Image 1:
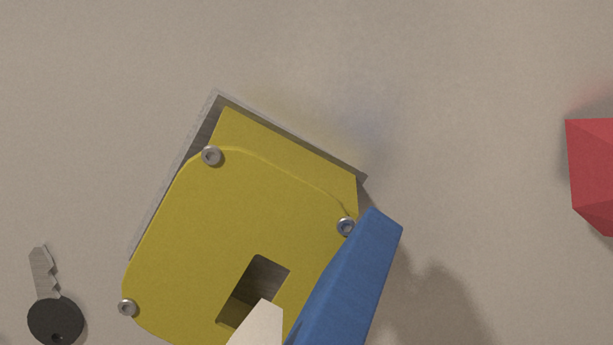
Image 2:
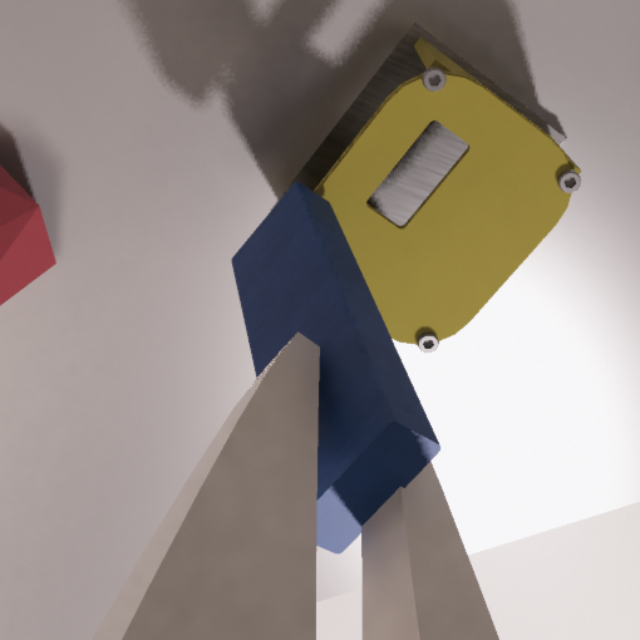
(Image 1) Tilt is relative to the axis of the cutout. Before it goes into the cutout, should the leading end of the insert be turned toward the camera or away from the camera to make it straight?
toward
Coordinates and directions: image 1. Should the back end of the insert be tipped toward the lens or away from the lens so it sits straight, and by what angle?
Away from the lens, 5°
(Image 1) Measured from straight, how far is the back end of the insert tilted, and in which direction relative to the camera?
5°, toward the camera
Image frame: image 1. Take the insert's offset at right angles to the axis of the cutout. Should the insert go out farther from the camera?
Yes
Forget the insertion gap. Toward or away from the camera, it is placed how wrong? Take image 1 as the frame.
Too much toward the camera
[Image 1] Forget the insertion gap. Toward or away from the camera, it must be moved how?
Away from the camera
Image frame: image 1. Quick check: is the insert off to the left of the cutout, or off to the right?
It's off to the right.
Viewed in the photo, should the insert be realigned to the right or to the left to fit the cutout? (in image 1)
Left
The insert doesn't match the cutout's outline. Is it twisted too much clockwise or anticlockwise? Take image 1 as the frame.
clockwise
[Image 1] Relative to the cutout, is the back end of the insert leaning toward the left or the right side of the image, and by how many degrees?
Toward the left side, 12 degrees
